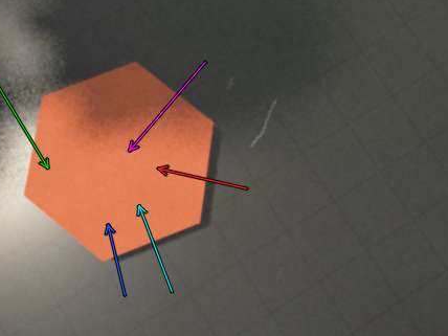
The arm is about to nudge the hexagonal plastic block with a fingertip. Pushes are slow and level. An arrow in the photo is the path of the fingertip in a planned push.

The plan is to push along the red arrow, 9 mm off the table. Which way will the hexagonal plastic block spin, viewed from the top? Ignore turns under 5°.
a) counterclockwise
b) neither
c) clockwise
b
